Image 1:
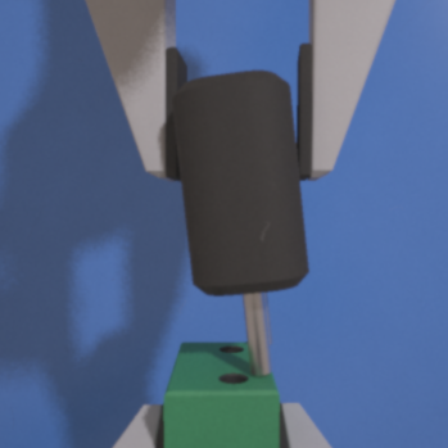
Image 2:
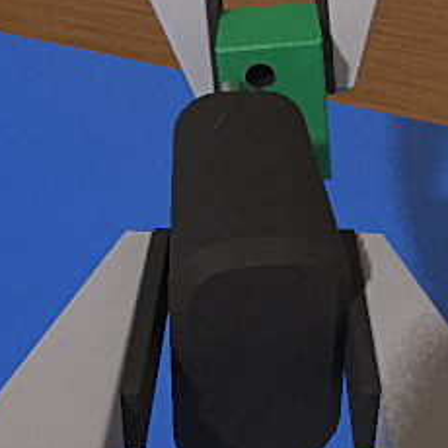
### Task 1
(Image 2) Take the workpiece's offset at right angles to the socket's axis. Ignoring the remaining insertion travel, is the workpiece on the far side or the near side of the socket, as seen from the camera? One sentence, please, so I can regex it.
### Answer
It is on the far side.
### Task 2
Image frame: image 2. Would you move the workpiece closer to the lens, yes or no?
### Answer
Yes
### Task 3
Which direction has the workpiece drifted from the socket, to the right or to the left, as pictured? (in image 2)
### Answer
It has drifted to the left.
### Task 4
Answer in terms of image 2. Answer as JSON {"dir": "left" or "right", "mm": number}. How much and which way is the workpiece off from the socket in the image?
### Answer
{"dir": "left", "mm": 6}
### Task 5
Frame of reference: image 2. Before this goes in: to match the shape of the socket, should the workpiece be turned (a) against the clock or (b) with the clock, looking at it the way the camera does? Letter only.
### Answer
a
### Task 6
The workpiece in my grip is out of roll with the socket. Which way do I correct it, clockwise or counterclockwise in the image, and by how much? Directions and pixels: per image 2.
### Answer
Counterclockwise, by 7°.
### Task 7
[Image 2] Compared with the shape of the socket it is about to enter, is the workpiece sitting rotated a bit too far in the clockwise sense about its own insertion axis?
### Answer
Yes
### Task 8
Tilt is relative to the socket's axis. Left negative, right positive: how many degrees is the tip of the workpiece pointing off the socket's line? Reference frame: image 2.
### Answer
-6°
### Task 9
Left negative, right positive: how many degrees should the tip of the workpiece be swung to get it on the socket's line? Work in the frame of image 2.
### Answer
6°
